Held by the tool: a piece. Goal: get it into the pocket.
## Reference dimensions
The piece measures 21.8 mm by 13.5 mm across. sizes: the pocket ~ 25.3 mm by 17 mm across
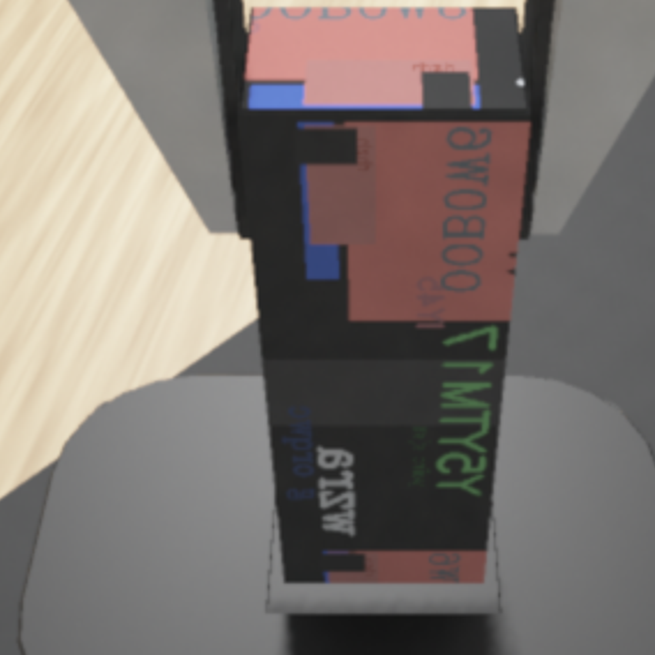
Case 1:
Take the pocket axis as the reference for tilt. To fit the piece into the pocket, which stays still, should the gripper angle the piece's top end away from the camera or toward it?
Angle the top end 3 degrees away from the camera.
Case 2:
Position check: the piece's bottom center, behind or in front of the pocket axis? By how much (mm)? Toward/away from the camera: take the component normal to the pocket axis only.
2 mm behind
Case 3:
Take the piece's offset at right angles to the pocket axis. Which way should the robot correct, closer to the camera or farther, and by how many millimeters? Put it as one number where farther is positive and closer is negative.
-2 mm
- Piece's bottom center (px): (384, 531)
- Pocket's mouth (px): (383, 546)
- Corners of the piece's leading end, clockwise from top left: (290, 480), (477, 480), (483, 585), (284, 585)
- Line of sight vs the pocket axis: 35°
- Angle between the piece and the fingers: 0°
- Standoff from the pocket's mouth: 1 mm
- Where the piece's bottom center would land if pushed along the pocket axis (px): (384, 534)
